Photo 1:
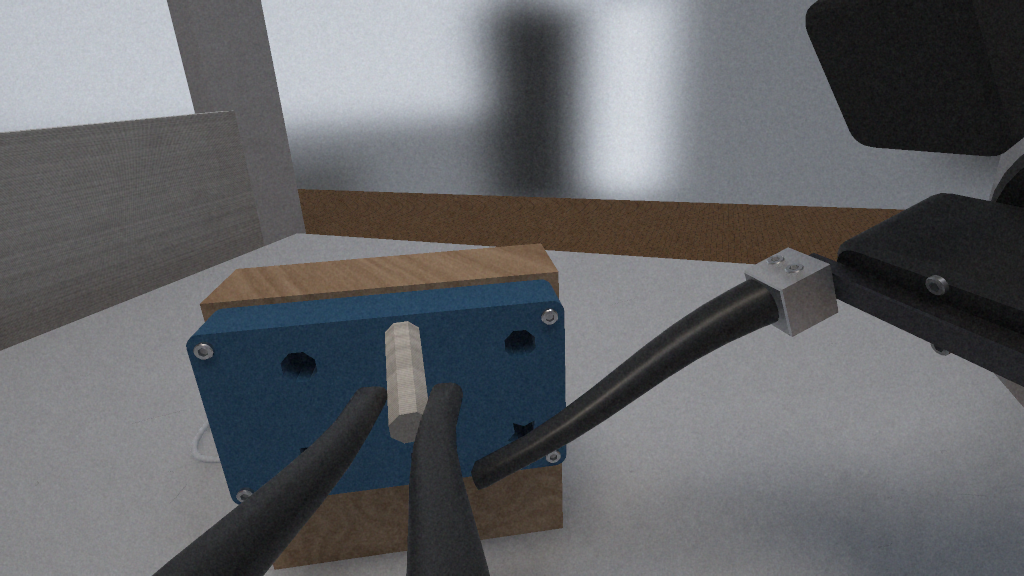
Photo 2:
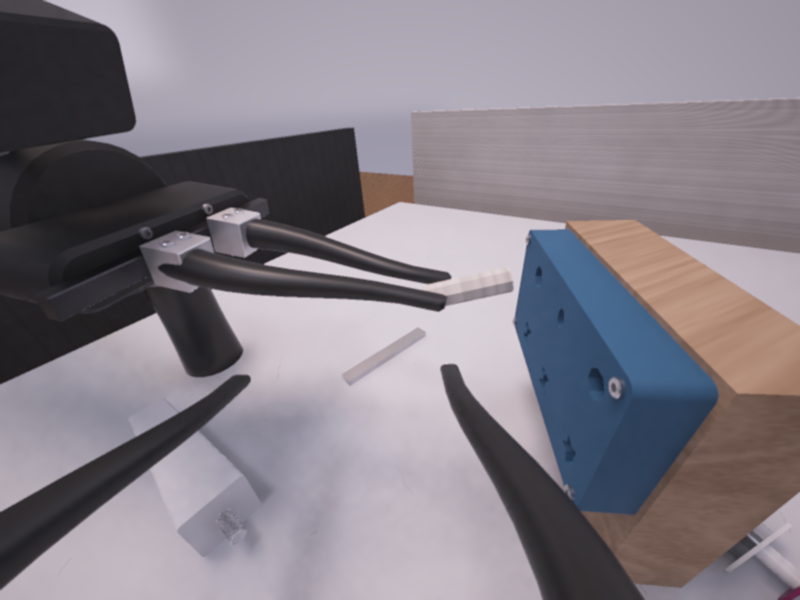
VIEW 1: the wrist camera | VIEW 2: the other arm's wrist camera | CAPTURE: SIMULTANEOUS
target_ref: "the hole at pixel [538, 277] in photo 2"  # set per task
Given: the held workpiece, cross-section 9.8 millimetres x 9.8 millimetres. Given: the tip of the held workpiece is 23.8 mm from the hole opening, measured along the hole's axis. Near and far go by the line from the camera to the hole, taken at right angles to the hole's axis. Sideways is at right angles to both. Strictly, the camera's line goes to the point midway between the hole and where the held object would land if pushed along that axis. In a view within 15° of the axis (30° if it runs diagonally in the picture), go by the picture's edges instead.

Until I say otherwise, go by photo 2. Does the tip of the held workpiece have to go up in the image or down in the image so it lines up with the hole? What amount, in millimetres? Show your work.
Tip at x=510, y=279, hole at x=538, y=277
Gap along the axis ≈ 23.8 mm
Pushed straight in, it lands at x=571, y=279
Its miss has a component of 2.1 px down in the image
Scale that way ≈ 2.16 px/mm
Offset = 2.1 / 2.16 = 1.0 mm
Final answer: Up, 1.0 mm

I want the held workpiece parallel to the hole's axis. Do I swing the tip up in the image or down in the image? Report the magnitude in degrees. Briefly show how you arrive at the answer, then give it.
Tip at x=510, y=279
20 mm back along its center line: x=461, y=290
If it were straight, that would be at x=460, y=279
The difference has a component of 10.8 px down in the image
At about 2.43 px/mm, that's 10.8 / 2.43 = 4.4 mm
Its rear end leans asin(4.4 / 20) = 13° that way, so its tip points up in the image
Final answer: Down, 13 degrees

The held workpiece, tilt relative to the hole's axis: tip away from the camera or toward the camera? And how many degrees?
Toward, 1 degree

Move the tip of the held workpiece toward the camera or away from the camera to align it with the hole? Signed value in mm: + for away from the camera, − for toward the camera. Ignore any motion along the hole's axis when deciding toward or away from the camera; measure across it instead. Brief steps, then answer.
Photo 2: tip at x=510, y=279, hole at x=538, y=277
Photo 1: tip at x=402, y=335, hole at x=299, y=367
Let g be the gap along the axis, d the offset away from photo 2's camera, and s the offset downward in photo 2
s ≈ 1.0 mm
In photo 2 it looks 10.6 mm out along the axis: 0.96 g + 0.28 d = 10.6
In photo 1 it looks -18.6 mm out along the axis: 0.53 g + 0.73 d + 0.42 s = -18.6
Solving: g = 23.6 mm, d = -43.2 mm
Final answer: 43.2
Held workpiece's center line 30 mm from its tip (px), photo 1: x=409, y=409
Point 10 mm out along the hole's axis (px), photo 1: x=291, y=383
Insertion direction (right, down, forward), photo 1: [-0.14, -0.35, 0.93]
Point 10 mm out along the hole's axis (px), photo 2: x=519, y=277
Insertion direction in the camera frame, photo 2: [0.99, 0.01, -0.10]
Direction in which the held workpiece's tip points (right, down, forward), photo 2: [0.97, -0.21, -0.14]
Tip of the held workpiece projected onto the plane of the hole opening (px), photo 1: x=407, y=303
